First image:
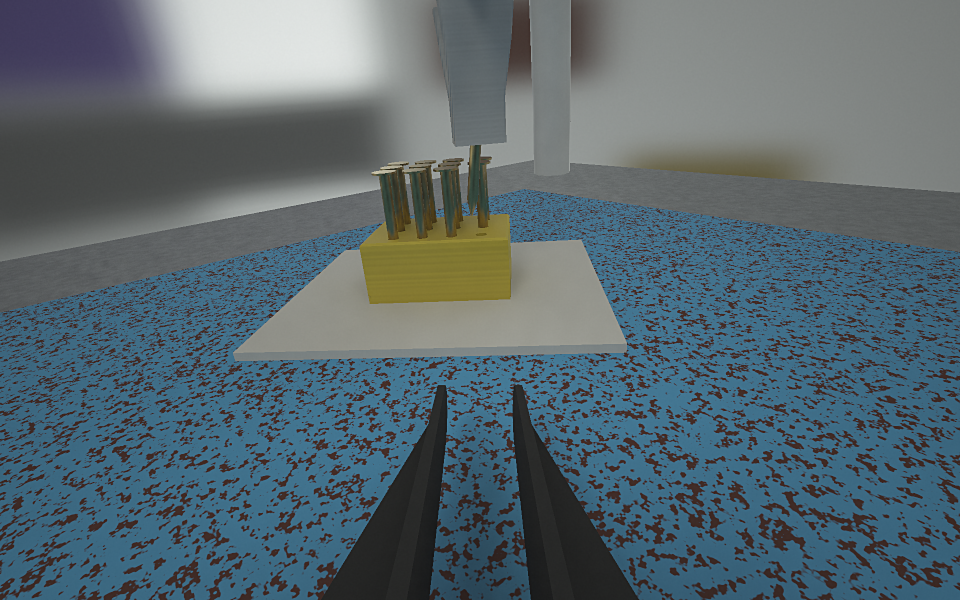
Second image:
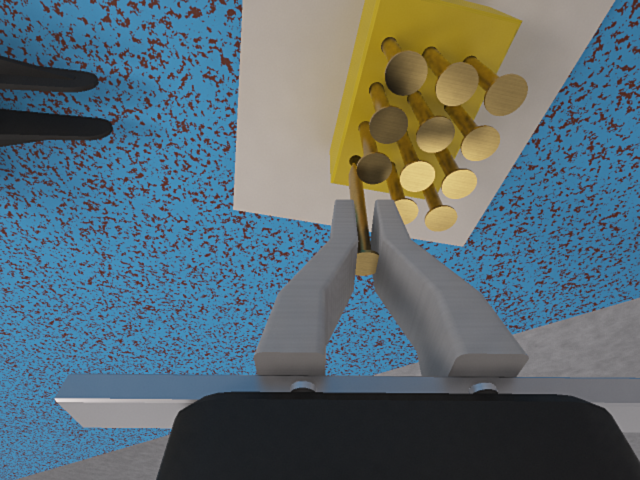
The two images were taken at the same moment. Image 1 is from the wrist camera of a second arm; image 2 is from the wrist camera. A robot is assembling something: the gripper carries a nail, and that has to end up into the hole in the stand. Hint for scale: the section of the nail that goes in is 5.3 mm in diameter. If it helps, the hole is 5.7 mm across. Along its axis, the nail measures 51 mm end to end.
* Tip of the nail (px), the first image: x=471, y=215
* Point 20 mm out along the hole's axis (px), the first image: x=478, y=194
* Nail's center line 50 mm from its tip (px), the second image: x=364, y=261
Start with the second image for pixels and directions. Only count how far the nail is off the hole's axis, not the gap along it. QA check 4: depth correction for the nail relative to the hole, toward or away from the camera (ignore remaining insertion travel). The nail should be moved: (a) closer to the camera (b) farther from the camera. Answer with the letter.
b
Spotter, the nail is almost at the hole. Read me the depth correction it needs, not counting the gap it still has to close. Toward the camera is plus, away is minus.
-4.6 mm
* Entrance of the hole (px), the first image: x=481, y=234
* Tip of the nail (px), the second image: x=353, y=163
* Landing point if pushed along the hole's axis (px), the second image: x=352, y=151
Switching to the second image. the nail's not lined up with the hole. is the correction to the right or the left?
to the right
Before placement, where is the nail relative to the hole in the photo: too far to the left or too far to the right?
It's too far to the left.
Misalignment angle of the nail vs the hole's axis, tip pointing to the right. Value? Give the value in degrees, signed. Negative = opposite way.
1
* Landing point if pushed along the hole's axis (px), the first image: x=473, y=236
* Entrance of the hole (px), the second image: x=355, y=161
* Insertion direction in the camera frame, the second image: [0.01, -0.65, 0.76]
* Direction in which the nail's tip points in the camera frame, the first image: [-0.06, 0.92, 0.38]
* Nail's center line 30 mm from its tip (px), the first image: x=475, y=152
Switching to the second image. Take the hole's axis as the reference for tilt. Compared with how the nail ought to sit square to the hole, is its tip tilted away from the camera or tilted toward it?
Toward it
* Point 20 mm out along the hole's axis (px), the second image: x=359, y=185
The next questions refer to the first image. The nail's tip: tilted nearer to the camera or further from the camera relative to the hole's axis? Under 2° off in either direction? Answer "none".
none
